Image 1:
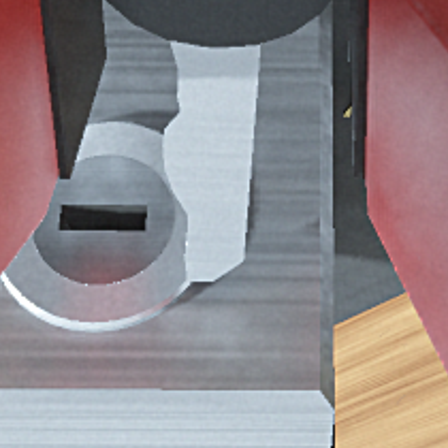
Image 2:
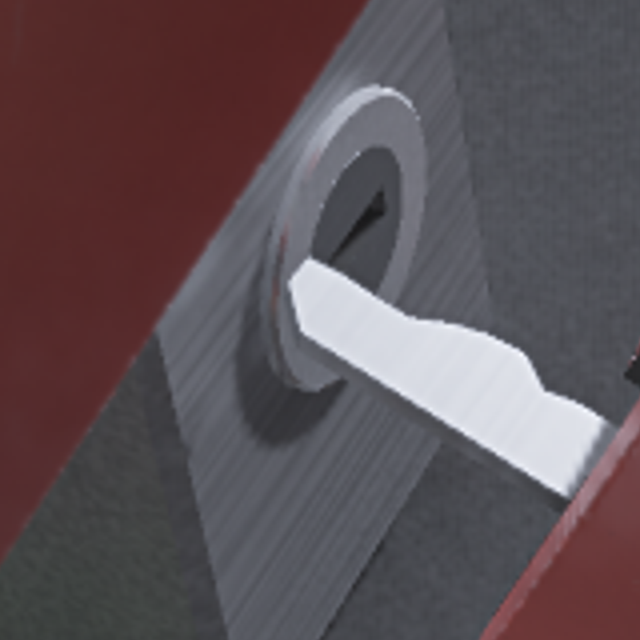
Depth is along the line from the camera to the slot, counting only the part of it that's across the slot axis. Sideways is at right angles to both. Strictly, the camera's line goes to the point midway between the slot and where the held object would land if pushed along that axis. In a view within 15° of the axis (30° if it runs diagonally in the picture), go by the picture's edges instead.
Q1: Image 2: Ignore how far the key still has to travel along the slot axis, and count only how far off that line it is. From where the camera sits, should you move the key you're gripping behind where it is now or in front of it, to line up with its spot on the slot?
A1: Behind
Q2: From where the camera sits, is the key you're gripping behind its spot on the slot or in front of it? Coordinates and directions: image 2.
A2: In front
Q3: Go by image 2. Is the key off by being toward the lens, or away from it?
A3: Toward the lens, 11.2 mm.
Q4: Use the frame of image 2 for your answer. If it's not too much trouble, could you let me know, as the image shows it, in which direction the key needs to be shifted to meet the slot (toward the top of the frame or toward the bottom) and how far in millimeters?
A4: Toward the top of the frame, 3.6 mm
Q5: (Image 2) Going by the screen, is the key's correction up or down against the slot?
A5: The correction is up on the screen.
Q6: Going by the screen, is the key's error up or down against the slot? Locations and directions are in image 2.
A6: The error is down on the screen.
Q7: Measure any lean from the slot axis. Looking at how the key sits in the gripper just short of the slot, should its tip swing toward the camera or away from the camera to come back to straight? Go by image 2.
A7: Its tip should swing 14° away from the camera.
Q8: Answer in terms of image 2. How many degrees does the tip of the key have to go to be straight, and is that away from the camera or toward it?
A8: 14°, away from the camera
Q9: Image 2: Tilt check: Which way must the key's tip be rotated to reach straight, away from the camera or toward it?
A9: The tip must be rotated 14° away from the camera.
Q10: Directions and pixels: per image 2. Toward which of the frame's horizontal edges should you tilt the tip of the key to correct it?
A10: Toward the bottom edge
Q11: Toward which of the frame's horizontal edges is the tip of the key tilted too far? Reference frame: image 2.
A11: Toward the top edge
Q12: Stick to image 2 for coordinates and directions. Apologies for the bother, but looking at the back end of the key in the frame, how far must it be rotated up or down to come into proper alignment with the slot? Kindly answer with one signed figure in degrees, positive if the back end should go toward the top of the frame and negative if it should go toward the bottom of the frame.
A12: +16°
